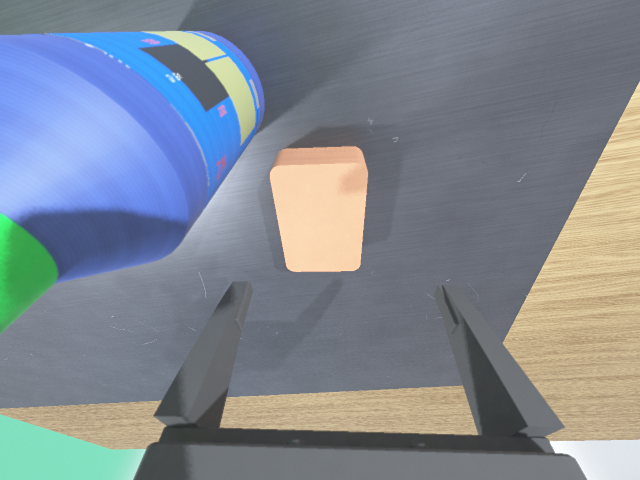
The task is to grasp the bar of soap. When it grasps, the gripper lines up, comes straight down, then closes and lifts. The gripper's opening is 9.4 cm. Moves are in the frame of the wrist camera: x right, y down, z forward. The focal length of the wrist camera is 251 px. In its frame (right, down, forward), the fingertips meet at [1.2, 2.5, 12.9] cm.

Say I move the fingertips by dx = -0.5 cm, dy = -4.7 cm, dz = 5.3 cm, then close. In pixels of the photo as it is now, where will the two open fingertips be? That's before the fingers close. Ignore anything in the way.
[264, 208] and [394, 210]

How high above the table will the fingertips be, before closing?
1.2 cm

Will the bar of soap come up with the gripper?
Yes.
